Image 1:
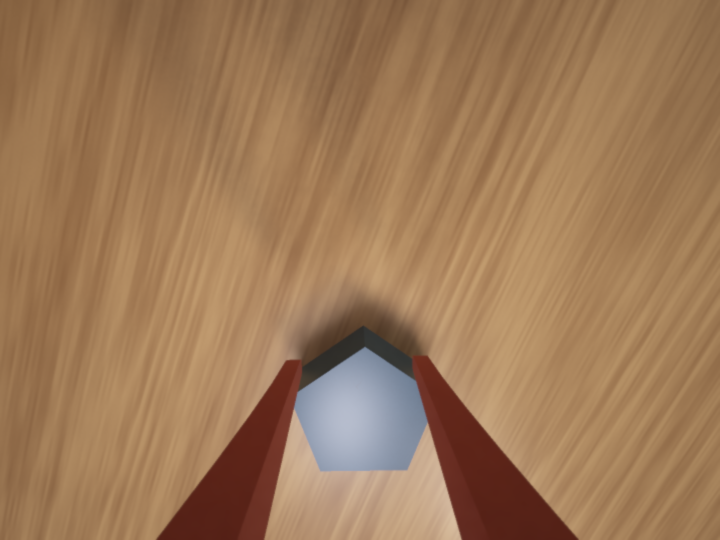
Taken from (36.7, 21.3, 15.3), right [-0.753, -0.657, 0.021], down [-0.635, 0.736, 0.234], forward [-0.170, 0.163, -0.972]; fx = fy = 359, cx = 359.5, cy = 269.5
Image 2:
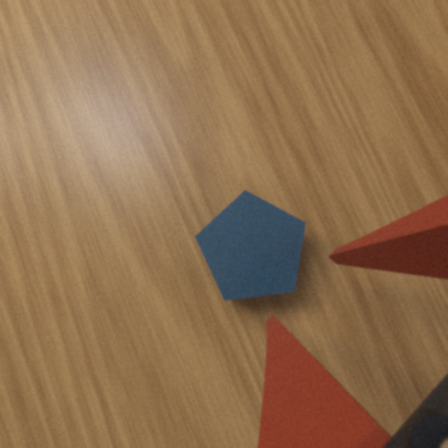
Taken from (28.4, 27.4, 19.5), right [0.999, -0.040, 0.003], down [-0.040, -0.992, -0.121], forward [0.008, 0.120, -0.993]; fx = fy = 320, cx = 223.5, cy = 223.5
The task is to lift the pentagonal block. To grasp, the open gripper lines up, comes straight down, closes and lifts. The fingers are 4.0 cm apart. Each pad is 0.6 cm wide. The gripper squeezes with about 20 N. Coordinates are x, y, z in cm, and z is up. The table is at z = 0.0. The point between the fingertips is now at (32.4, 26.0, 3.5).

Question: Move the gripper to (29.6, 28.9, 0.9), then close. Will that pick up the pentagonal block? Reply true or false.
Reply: false
